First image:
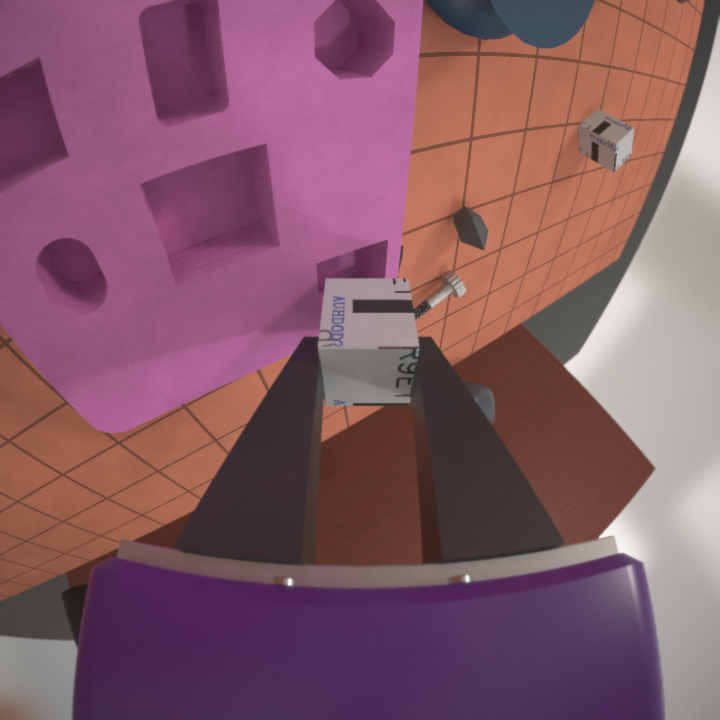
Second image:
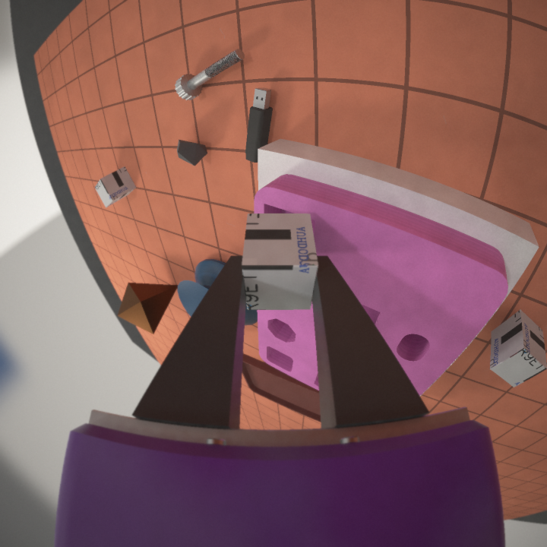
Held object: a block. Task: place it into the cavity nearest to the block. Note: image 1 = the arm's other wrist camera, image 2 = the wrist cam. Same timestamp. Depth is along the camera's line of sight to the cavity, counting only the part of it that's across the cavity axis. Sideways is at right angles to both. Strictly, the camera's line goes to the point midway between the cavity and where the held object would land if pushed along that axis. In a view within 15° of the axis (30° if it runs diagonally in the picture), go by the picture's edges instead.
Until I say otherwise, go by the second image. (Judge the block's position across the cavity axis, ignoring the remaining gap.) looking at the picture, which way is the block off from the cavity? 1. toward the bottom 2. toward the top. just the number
2

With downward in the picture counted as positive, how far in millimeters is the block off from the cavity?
-2.8 mm

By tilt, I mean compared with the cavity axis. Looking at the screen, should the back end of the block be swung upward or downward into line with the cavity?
upward

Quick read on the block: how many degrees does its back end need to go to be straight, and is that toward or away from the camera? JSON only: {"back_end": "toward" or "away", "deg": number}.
{"back_end": "away", "deg": 14.6}

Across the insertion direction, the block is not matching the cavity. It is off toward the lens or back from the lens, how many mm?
Toward the lens, 4.9 mm.

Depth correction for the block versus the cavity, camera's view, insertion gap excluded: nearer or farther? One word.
farther

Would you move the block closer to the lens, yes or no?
No
